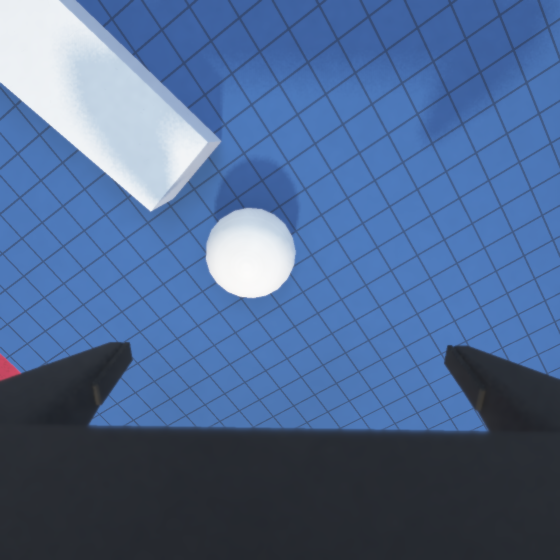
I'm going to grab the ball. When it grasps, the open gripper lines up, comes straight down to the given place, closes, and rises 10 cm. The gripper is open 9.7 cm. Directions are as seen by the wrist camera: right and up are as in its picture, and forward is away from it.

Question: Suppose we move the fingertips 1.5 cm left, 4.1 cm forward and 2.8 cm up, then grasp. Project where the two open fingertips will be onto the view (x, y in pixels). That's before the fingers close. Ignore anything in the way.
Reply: (135, 265) and (367, 266)

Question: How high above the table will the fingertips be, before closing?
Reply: 3.5 cm

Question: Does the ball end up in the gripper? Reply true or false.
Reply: false

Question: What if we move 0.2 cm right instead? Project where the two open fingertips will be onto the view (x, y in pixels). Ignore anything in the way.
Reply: (136, 350) and (449, 354)

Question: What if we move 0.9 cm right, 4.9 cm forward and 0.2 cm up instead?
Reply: (195, 324) and (415, 326)

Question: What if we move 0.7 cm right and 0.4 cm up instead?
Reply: (154, 337) and (468, 340)

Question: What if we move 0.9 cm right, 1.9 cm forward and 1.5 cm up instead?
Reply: (176, 300) and (446, 302)

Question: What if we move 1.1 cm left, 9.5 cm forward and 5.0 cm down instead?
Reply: (177, 408) and (350, 410)

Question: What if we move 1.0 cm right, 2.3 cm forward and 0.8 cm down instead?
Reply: (182, 360) and (444, 363)
